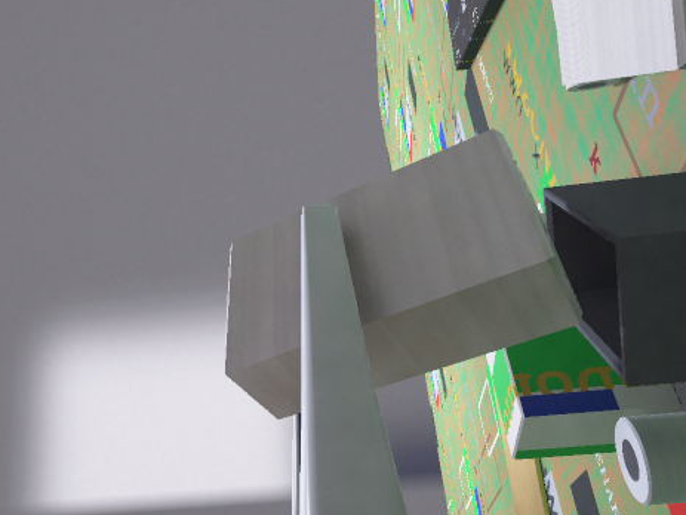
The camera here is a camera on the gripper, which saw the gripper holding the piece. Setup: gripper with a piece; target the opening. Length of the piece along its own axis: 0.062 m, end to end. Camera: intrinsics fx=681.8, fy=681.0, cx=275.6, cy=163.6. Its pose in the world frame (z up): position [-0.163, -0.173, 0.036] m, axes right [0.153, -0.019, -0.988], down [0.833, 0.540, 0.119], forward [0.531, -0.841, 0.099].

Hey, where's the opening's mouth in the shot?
(578, 274)
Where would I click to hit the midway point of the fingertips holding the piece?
(314, 265)
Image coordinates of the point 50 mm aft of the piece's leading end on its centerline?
(300, 308)
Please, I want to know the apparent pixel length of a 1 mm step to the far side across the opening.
1.7
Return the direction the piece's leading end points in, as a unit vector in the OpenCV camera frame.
[0.86, -0.40, -0.33]
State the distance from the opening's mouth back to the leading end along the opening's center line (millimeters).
8.2 mm
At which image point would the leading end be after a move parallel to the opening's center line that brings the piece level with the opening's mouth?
(587, 213)
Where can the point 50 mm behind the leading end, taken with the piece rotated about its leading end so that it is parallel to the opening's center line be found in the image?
(268, 247)
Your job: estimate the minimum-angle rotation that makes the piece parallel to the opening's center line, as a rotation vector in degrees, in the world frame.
[-3, -22, 0]
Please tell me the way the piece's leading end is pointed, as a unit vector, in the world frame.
[-0.37, 0.04, -0.93]
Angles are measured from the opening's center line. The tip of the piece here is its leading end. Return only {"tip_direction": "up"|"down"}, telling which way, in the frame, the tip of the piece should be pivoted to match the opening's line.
{"tip_direction": "down"}
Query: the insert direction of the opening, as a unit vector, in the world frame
[0.00, 0.00, -1.00]
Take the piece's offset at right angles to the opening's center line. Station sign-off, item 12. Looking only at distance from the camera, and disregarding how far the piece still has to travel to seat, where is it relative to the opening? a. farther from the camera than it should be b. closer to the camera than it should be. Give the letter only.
b
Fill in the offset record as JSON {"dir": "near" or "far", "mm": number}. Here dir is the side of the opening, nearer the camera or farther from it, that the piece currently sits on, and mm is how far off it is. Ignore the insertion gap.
{"dir": "near", "mm": 10.7}
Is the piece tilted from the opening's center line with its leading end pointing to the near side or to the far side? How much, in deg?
Near side, 17°
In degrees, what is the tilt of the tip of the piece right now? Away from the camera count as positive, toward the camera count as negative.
-17°
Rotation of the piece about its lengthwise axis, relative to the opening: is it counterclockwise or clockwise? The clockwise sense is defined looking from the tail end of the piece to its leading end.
Clockwise
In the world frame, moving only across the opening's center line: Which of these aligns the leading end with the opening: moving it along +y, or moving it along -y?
-y
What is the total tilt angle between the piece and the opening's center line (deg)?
22°
